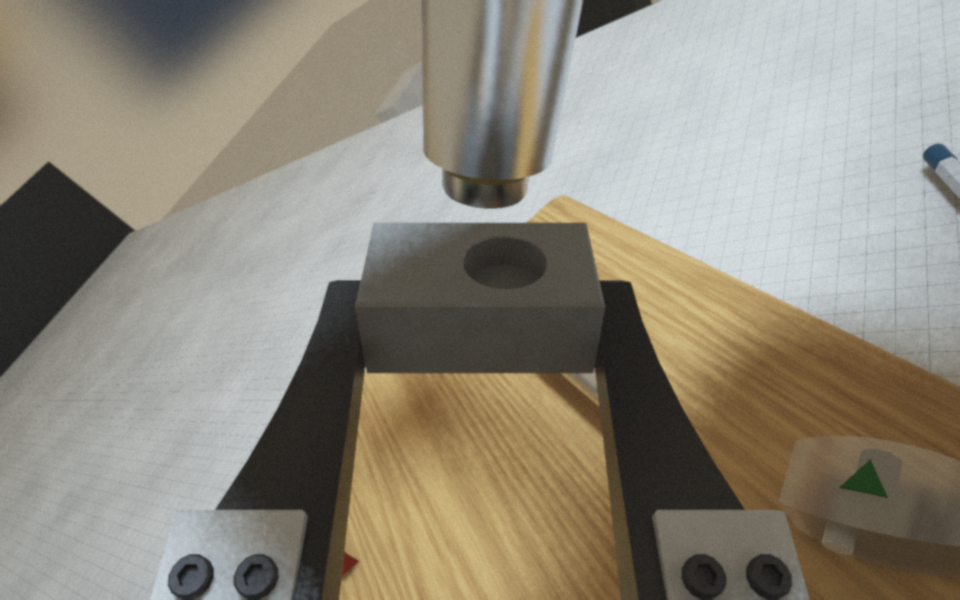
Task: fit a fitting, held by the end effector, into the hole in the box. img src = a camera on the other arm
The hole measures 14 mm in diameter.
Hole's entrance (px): (504, 261)
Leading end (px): (484, 190)
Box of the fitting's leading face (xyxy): [443, 172, 524, 208]
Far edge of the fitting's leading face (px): (484, 173)
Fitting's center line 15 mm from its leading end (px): (492, 95)
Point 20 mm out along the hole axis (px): (508, 153)
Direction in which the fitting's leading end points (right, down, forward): [-0.08, 0.81, 0.58]
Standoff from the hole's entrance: 11.8 mm
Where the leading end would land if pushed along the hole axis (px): (484, 249)
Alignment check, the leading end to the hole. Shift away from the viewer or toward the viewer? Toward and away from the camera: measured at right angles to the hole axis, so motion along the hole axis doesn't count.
Toward
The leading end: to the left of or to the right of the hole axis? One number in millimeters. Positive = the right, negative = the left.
-3.6
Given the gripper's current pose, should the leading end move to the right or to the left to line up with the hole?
Right
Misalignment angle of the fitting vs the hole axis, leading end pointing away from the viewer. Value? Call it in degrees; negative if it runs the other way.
-7
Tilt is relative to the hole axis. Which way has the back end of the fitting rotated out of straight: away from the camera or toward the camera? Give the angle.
Away from the camera, 7°
